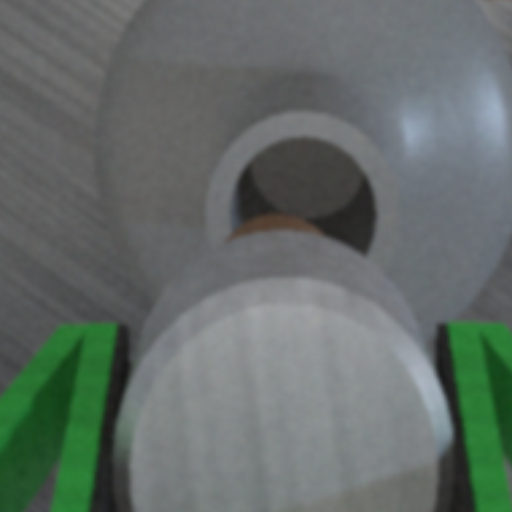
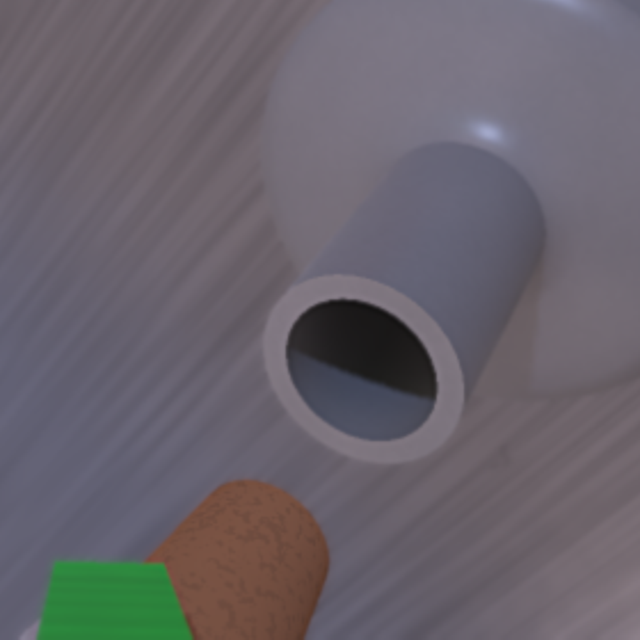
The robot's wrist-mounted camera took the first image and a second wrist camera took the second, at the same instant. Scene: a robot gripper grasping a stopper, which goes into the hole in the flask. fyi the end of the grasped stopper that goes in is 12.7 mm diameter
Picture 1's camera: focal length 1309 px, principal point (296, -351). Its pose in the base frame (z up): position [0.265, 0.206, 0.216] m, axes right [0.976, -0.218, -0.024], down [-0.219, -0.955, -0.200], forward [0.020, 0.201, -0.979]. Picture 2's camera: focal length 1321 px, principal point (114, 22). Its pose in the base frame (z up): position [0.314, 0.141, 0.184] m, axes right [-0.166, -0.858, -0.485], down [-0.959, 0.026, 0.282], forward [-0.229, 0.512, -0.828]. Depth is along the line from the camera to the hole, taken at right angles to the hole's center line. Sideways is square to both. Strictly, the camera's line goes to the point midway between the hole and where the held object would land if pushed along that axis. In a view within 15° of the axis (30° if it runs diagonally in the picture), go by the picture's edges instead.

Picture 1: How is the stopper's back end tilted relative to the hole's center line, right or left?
Right

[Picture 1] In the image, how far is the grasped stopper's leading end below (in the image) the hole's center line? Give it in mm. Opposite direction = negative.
0.4

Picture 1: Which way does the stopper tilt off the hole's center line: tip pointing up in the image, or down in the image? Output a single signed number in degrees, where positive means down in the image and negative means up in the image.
-1.5

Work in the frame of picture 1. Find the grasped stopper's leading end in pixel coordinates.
(276, 284)

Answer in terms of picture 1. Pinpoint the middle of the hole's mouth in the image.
(303, 214)

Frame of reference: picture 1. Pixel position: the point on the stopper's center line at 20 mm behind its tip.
(280, 387)

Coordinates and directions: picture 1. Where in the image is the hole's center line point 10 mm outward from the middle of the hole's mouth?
(300, 240)

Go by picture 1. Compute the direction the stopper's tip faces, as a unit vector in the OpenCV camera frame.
[-0.03, 0.18, 0.98]

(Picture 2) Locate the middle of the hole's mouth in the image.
(359, 370)

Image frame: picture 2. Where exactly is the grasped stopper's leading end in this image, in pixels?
(263, 542)

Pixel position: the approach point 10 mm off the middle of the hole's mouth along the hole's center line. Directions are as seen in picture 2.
(317, 434)

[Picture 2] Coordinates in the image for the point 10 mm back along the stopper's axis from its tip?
(206, 631)

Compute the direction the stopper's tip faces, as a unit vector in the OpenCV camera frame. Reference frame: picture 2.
[0.46, -0.24, 0.86]

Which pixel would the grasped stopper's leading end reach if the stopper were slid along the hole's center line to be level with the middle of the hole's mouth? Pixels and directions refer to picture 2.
(362, 388)

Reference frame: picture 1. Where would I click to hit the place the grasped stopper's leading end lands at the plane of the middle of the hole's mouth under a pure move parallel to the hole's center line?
(285, 219)

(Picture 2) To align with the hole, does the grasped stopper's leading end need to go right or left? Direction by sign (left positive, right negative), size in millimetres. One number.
1.0

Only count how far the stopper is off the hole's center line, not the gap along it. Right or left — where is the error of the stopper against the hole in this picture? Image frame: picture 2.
Right
